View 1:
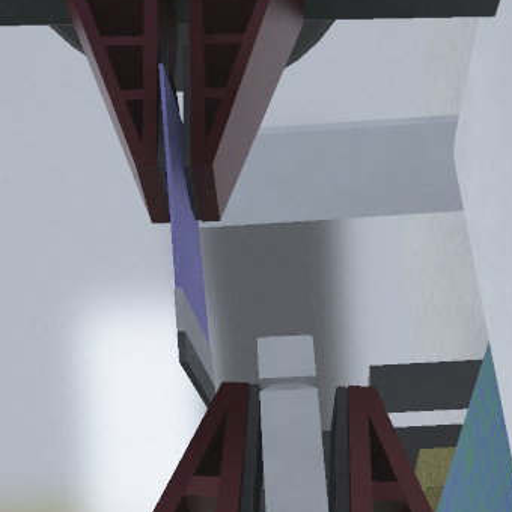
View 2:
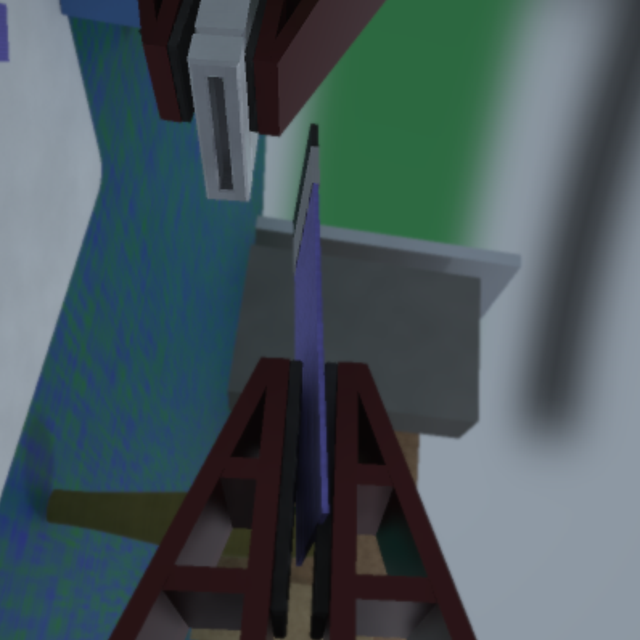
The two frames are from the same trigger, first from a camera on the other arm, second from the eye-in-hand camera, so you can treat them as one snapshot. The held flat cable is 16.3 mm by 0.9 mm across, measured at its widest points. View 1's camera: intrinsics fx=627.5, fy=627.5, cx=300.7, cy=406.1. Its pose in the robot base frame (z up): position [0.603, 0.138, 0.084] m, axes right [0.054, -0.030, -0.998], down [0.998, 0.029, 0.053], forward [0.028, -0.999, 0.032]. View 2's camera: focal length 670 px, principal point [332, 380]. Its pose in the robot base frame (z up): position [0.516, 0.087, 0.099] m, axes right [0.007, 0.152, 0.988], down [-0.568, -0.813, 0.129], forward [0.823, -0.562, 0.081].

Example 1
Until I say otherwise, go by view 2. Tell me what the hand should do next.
Swing the held flat cable's back end 4 degrees to the left, pivoting on its tip. Roll it 7 degrees anticlockwise, as seen from its back end. Move the held flat cable 10.9 mm to the left and 2.6 mm toward the viewer. Then slide it straight in.

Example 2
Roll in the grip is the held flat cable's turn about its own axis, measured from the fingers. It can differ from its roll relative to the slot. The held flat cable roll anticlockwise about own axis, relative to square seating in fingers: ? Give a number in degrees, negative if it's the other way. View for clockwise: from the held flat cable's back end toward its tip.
-7
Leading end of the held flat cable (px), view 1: [200, 390]
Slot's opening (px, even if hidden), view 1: [284, 378]
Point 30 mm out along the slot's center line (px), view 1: [271, 185]
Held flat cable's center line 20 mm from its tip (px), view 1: [189, 259]
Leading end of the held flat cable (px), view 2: [304, 175]
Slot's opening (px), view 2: [221, 139]
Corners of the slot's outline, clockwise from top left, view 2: [207, 78], [222, 79], [233, 191], [220, 190]
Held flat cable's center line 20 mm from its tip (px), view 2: [306, 299]
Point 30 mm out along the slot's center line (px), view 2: [186, 339]
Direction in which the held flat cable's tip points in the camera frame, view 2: [-0.03, -0.86, 0.51]
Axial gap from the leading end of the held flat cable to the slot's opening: 1.0 mm
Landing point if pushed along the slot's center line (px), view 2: [305, 170]
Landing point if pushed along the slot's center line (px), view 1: [200, 397]
